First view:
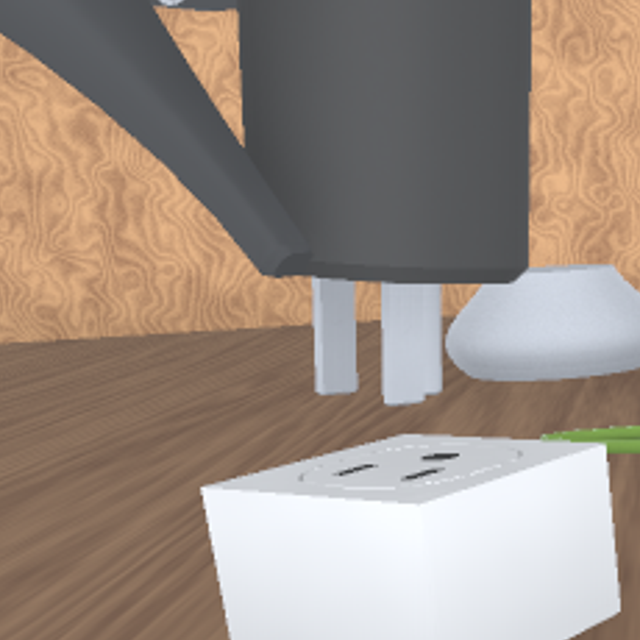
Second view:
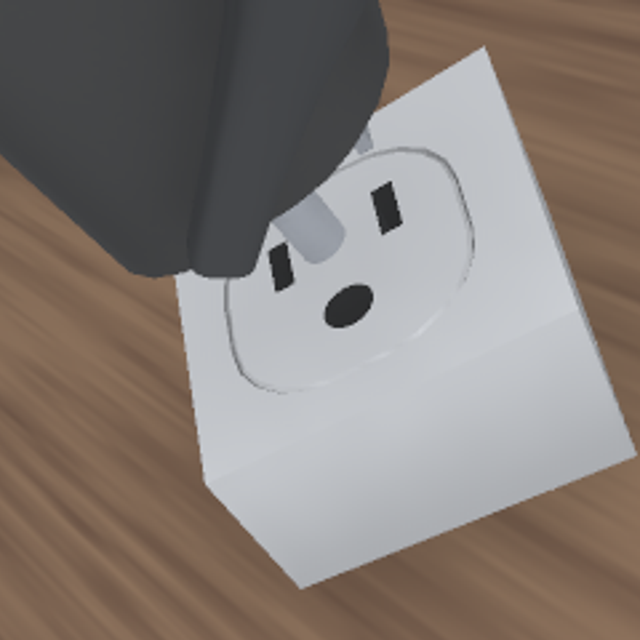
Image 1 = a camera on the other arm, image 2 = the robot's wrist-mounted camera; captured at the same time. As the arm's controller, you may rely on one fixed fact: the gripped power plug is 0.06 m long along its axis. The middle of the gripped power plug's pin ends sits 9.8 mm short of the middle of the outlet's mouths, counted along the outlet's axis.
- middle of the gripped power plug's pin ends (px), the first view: (396, 396)
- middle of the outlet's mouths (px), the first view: (412, 464)
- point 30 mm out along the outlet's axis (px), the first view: (382, 249)
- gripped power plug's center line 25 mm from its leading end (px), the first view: (393, 212)
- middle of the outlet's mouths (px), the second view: (339, 269)
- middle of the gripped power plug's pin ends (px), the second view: (316, 203)
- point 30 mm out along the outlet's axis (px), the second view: (217, 67)
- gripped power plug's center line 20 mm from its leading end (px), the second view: (216, 83)
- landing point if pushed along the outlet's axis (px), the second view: (351, 263)
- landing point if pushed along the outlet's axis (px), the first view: (406, 464)
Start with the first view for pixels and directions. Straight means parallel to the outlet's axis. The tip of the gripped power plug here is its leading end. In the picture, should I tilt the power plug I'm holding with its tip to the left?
No
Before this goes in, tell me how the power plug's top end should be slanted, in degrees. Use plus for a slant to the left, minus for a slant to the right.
+6.9°
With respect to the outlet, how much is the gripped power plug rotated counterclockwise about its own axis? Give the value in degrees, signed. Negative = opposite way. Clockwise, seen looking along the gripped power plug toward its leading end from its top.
-1.0
